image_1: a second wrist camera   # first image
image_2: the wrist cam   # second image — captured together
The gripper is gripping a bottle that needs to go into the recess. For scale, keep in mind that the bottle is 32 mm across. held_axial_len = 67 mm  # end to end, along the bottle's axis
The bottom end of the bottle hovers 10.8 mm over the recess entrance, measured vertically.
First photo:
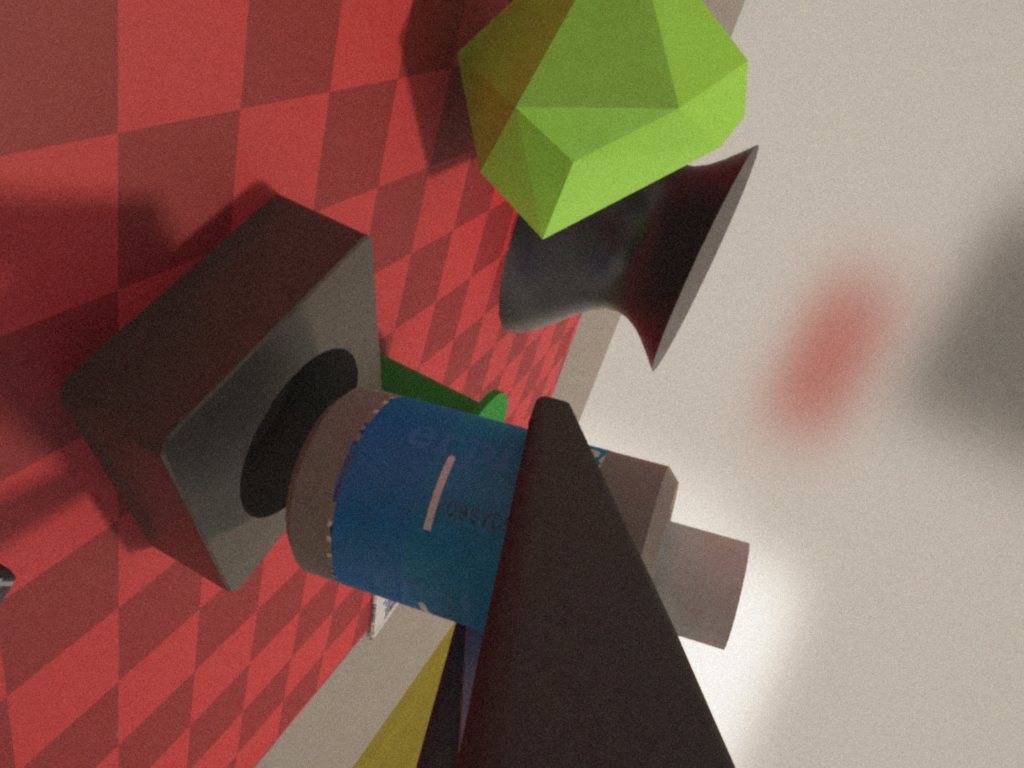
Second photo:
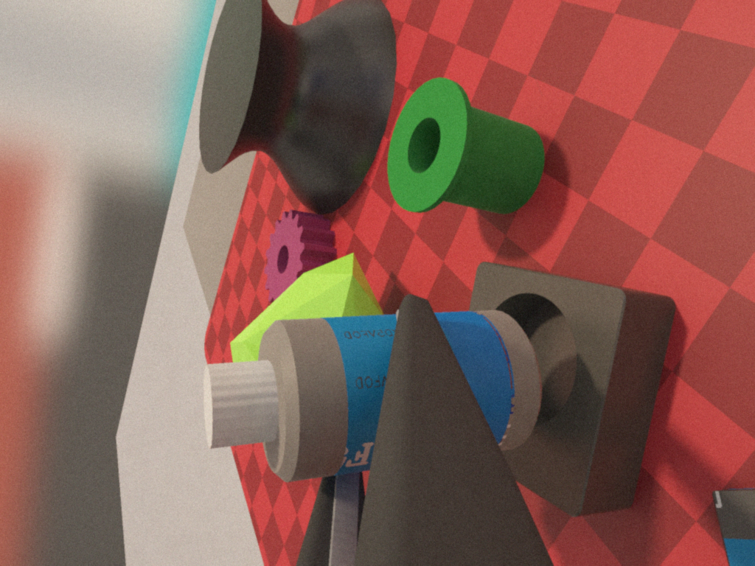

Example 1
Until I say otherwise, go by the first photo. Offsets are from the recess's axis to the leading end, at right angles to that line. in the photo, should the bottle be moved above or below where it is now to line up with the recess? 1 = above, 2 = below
1
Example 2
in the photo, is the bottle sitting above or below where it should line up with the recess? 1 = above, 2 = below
2
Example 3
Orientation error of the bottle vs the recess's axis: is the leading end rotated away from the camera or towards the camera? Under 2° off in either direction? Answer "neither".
Away
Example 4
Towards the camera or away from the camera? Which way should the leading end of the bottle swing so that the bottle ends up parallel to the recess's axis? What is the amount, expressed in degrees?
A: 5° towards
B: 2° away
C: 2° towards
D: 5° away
A
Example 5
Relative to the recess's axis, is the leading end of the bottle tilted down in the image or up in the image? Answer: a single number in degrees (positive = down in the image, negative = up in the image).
11
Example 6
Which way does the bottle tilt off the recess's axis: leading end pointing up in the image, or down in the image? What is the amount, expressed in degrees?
11° down
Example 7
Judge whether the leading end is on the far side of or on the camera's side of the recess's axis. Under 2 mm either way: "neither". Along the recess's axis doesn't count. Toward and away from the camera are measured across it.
Camera's side
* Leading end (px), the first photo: [332, 475]
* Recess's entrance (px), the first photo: [303, 433]
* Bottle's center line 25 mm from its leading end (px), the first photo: [470, 517]
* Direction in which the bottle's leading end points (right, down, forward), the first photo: [-0.94, -0.23, 0.25]
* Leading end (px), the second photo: [504, 378]
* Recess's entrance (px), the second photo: [523, 358]
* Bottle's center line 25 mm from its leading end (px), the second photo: [407, 387]
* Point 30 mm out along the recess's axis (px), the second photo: [426, 353]
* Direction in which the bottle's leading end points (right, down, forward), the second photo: [0.93, -0.02, 0.37]
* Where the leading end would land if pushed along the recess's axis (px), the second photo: [537, 378]
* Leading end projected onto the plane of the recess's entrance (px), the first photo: [280, 447]
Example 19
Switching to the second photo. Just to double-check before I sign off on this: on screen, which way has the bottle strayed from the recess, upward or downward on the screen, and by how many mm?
Downward, 4.8 mm
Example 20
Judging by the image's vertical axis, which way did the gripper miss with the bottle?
Down
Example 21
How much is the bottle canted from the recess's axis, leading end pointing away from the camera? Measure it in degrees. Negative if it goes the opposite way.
-10
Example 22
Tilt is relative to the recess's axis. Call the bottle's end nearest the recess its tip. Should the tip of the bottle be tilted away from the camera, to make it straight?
Yes
